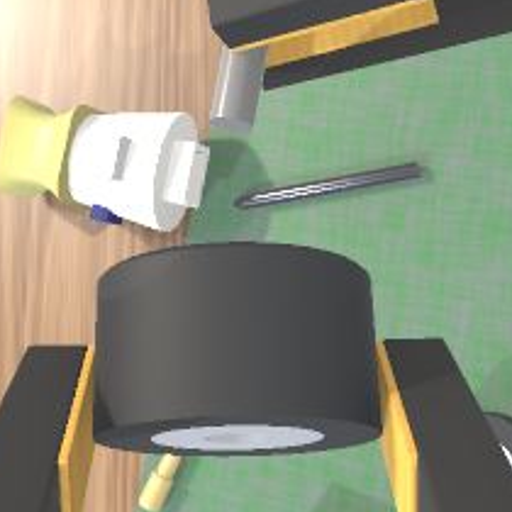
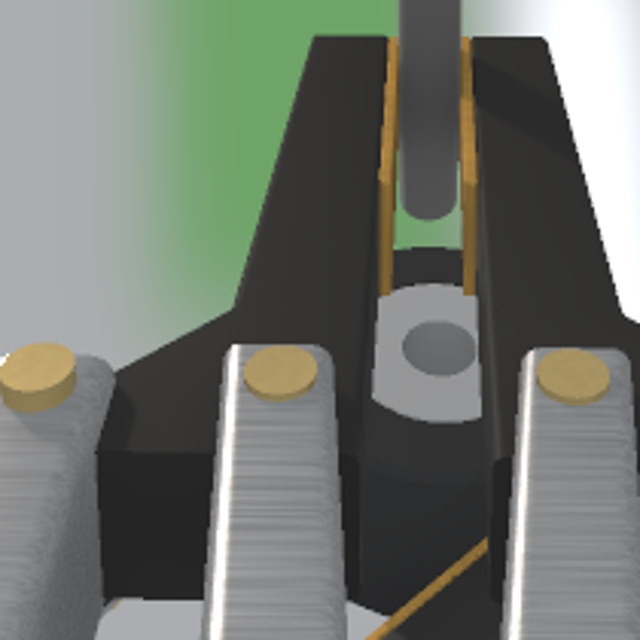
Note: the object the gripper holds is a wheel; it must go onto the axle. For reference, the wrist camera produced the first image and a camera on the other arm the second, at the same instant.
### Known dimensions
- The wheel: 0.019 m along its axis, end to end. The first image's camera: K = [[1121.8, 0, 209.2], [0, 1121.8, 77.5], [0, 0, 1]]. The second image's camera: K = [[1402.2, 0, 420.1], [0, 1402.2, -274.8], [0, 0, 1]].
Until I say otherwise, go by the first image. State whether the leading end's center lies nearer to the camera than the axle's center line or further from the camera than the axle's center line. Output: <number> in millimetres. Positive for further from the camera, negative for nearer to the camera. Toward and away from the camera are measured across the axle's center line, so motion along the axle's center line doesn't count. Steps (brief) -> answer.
The first image: leading end at (233, 280), axle at (231, 125)
The second image: leading end at (439, 347), axle at (428, 197)
Let g be the gap along the axis, d the offset away from the first image's camera, and s the offset to the right in the first image
s ≈ 3.8 mm
In the first image it looks 19.3 mm out along the axis: 0.96 g + 0.28 d = 19.3
In the second image it looks 1.4 mm across the axis (right is positive): 0.93 d + 0.36 s = 1.4
Solving: g = 20.1 mm, d = 0.0 mm
So: 0.0
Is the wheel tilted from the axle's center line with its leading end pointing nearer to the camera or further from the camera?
further
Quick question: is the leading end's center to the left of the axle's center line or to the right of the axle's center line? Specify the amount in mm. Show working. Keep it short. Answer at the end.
Leading end at (233, 280), axle at (231, 125)
Gap along the axis ≈ 20.1 mm
Pushed straight on, it lands at (259, 130)
Its miss has a component of 28.8 px to the right
Scale that way ≈ 7.55 px/mm
Offset = 28.8 / 7.55 = 3.8 mm
So: right, 3.8 mm
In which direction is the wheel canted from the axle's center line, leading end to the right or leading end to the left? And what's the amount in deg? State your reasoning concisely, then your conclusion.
Leading end at (233, 280)
10 mm back along its center line: (235, 359)
If it were straight, that would be at (219, 359)
The difference has a component of 15.4 px to the right
At about 8.11 px/mm, that's 15.4 / 8.11 = 1.9 mm
Its back end leans asin(1.9 / 10) = 11° that way, so its leading end points to the left
So: left, 11°
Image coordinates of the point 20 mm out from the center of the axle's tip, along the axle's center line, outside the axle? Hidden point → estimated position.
(204, 273)
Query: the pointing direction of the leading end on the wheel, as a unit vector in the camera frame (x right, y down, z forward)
[-0.01, -0.90, 0.43]
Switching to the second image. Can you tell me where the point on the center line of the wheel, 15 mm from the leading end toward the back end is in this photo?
(432, 454)
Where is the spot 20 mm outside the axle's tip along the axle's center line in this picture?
(427, 318)
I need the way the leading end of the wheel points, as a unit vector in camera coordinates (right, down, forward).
[0.05, -0.95, -0.32]
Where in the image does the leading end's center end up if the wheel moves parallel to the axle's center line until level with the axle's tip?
(441, 225)
